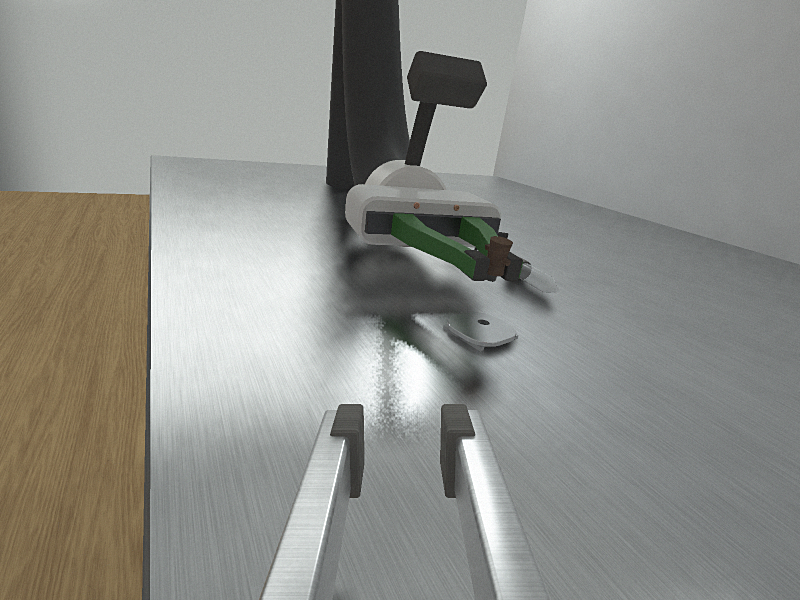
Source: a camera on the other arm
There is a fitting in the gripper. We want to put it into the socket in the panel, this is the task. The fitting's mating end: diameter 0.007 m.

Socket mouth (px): [483, 322]
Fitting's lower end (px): [490, 279]
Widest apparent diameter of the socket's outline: 12 px
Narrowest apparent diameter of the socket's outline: 5 px
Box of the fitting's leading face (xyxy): [484, 276, 495, 281]
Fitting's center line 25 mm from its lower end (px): [501, 241]
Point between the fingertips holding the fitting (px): [497, 270]
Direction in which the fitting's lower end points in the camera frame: [-0.17, 0.87, 0.47]
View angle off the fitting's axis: 68°
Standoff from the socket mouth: 29.3 mm
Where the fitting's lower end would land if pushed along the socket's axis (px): [481, 321]

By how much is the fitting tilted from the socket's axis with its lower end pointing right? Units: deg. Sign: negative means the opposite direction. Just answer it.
-4

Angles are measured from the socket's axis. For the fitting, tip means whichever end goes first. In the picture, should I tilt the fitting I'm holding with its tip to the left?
No
